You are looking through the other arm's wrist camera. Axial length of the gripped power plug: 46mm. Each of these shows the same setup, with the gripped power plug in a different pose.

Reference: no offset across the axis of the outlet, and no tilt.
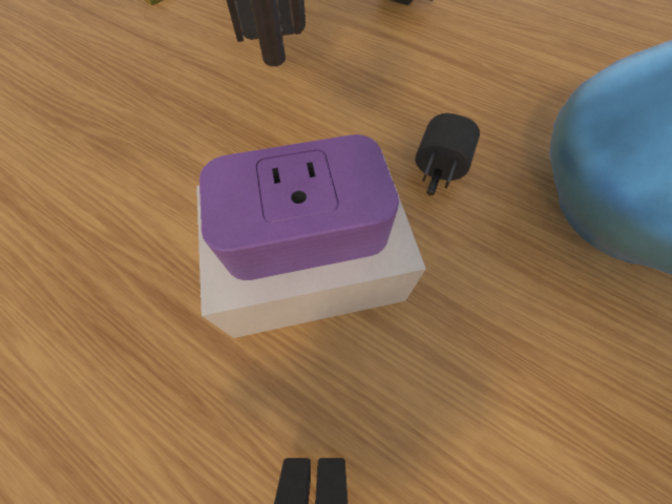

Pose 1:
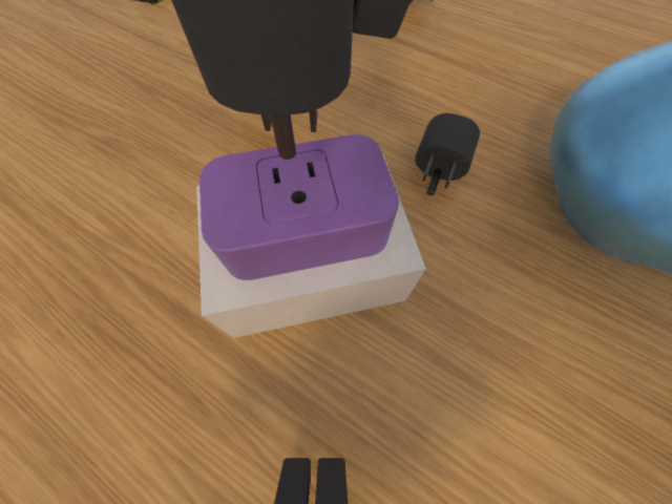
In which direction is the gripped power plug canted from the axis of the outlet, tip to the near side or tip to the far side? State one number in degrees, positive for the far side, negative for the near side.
0
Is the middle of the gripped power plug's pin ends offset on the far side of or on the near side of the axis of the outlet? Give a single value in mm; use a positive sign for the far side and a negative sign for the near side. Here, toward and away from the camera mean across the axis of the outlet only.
-5
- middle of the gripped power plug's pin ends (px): [290, 137]
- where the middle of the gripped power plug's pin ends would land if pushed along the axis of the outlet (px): [299, 194]
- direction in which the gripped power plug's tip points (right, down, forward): [0.00, 0.44, 0.90]

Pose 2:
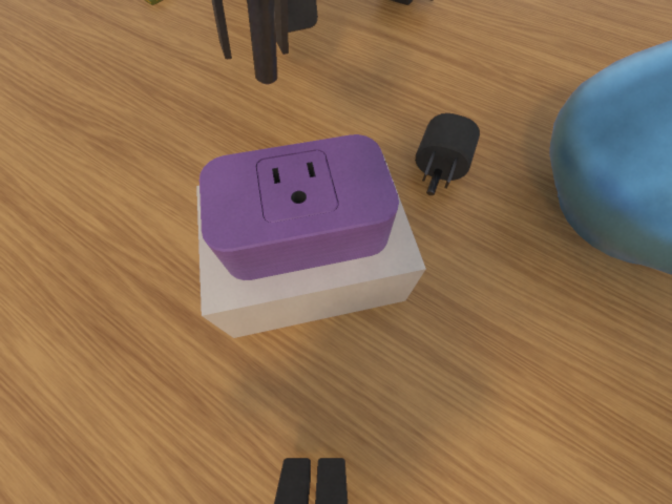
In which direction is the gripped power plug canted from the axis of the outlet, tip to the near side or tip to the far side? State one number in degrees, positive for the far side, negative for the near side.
-2
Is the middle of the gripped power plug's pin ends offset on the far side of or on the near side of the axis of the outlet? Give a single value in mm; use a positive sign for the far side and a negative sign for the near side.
-2
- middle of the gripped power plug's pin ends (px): [260, 62]
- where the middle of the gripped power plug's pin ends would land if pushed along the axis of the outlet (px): [287, 190]
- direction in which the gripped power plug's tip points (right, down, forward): [-0.11, 0.49, 0.86]

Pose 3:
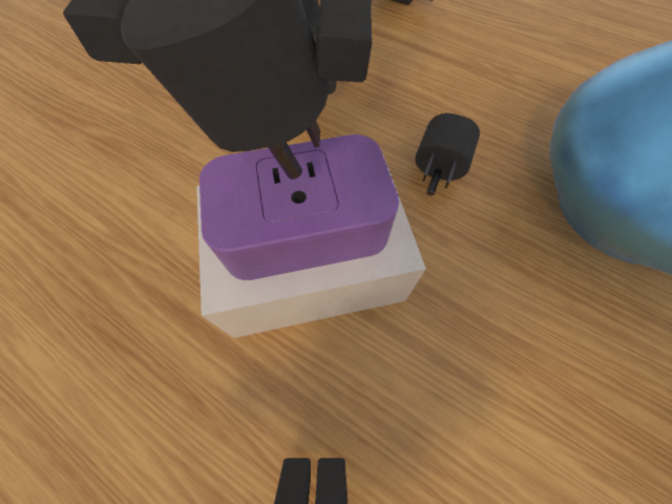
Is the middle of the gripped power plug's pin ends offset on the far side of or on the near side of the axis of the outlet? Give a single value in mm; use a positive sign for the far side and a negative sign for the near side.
-5
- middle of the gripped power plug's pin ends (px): [296, 157]
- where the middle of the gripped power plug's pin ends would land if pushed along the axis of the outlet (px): [302, 194]
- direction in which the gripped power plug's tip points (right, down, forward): [0.28, 0.39, 0.88]

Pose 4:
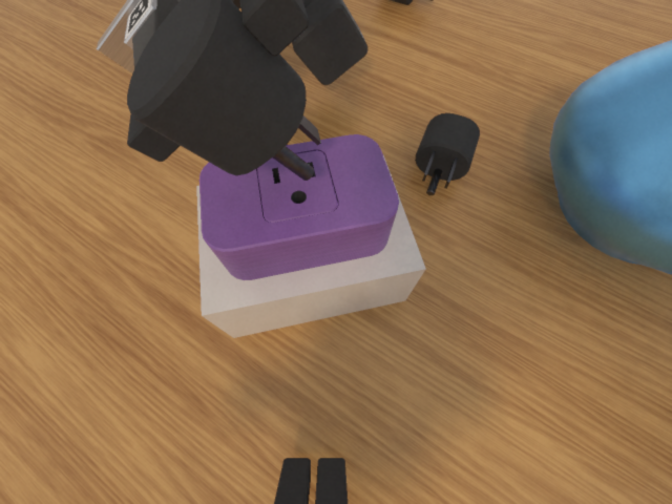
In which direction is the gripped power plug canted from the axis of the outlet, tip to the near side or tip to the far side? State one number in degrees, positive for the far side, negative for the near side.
0
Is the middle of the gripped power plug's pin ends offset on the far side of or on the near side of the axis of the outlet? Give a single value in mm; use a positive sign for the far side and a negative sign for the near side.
-1
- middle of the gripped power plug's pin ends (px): [305, 160]
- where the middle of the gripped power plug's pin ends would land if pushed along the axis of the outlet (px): [308, 185]
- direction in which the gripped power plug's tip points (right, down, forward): [0.56, 0.28, 0.78]

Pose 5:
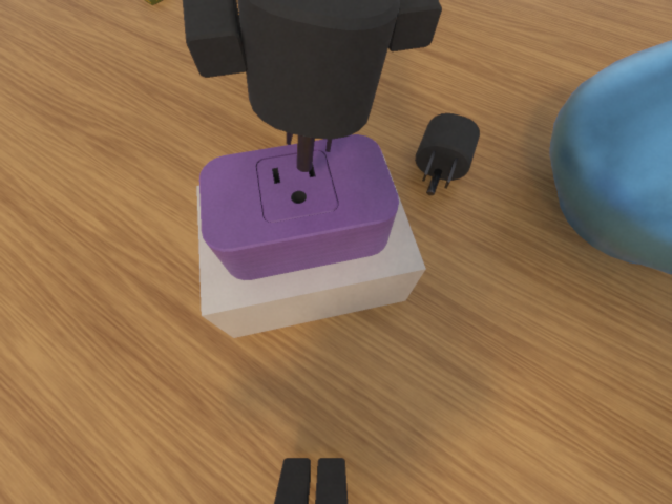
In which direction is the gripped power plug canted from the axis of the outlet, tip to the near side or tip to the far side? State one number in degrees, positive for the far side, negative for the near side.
-1
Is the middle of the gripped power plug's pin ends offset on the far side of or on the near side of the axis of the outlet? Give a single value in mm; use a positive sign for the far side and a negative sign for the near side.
0
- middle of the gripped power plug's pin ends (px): [307, 153]
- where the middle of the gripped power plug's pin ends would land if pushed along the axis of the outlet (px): [310, 180]
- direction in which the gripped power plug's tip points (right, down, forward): [-0.14, 0.46, 0.87]

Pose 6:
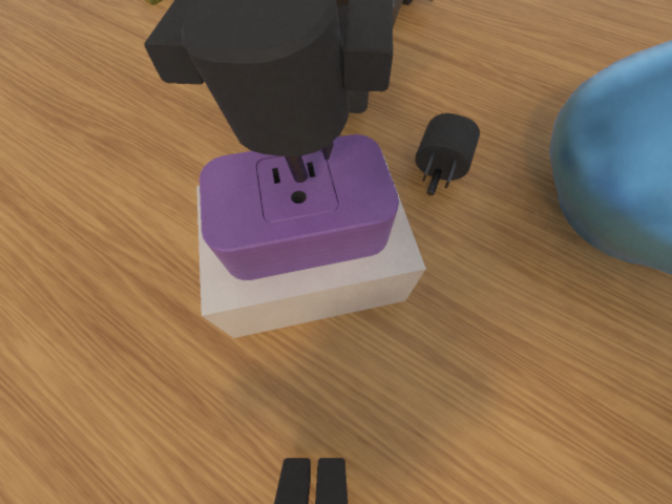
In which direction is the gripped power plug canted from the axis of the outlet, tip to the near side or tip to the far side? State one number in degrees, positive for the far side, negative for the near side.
0
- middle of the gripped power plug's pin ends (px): [306, 163]
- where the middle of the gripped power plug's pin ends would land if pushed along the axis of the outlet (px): [308, 183]
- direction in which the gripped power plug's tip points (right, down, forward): [0.14, 0.41, 0.90]

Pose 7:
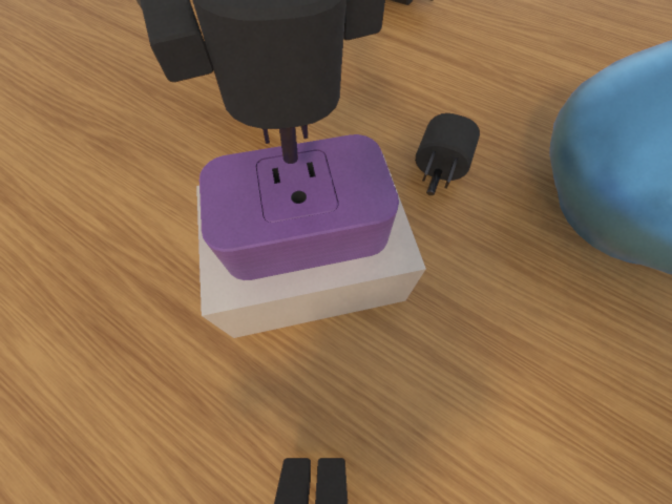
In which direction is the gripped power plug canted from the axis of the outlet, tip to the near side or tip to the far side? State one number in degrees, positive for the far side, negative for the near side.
-1
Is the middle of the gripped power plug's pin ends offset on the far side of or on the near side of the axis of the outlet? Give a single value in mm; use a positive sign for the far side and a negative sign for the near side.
6
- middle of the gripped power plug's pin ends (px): [288, 146]
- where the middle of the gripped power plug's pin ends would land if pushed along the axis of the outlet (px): [292, 169]
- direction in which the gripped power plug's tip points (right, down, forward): [-0.05, 0.46, 0.88]
